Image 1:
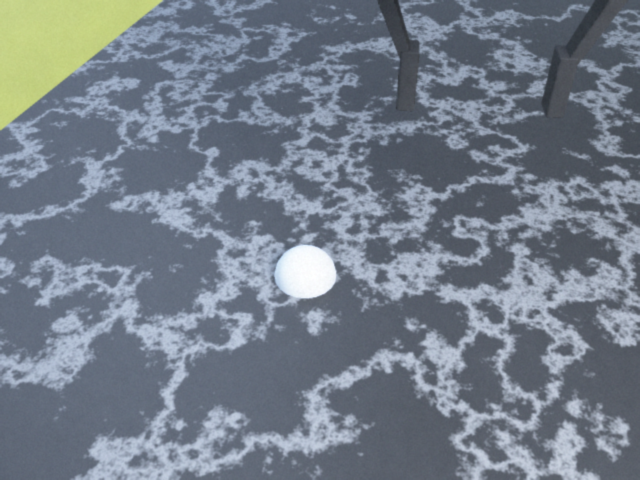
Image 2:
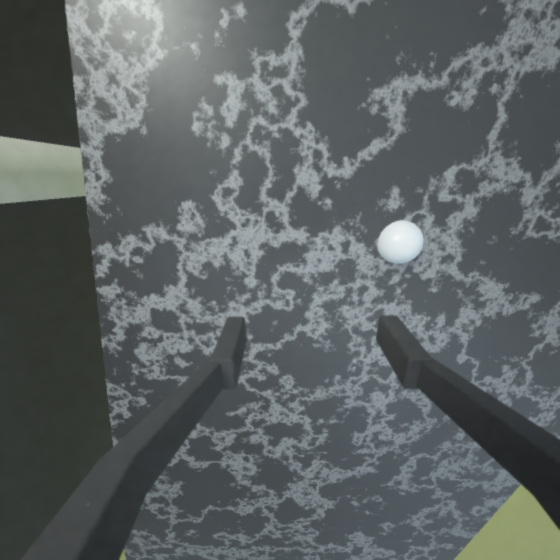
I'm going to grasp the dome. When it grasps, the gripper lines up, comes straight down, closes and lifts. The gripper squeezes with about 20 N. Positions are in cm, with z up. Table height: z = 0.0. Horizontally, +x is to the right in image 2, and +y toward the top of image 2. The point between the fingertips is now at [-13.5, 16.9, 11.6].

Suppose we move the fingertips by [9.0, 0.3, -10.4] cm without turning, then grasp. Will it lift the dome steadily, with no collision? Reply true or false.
false
